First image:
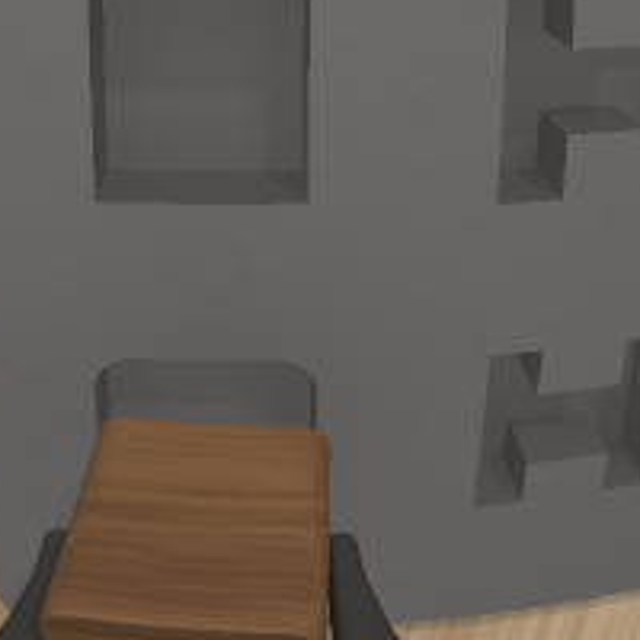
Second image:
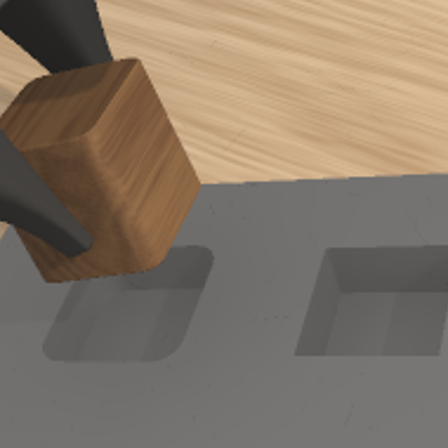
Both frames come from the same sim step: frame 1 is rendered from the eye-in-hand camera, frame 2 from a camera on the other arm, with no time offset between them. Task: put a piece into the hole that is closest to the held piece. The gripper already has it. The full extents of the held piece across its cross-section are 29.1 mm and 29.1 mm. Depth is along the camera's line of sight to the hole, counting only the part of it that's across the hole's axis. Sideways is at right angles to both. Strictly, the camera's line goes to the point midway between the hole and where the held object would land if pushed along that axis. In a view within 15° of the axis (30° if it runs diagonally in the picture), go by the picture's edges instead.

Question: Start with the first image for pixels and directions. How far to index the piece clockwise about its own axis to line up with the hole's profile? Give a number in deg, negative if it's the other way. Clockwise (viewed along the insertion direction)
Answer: 0

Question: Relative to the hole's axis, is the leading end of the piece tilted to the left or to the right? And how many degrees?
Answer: Right, 4 degrees

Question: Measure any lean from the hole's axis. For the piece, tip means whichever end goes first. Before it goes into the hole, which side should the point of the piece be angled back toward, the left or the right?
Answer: It should be angled back toward the left.

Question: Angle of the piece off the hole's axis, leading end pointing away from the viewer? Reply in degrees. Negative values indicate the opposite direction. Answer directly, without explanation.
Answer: -7

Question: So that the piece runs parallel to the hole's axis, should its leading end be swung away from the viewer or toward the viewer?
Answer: Away

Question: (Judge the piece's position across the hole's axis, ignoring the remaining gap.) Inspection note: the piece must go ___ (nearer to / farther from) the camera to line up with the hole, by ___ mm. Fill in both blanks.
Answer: Farther from, 8.2 mm
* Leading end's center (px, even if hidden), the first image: (216, 498)
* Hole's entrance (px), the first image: (207, 448)
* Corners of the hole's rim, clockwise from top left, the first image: (91, 357), (318, 358), (313, 524), (106, 522)
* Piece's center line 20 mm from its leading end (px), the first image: (198, 611)
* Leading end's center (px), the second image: (124, 232)
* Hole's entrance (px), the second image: (129, 301)
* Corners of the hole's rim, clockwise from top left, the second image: (90, 248), (220, 244), (174, 362), (33, 361)
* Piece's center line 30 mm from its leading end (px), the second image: (63, 116)
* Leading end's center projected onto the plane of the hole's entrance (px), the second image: (159, 308)
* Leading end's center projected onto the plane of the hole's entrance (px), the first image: (219, 407)
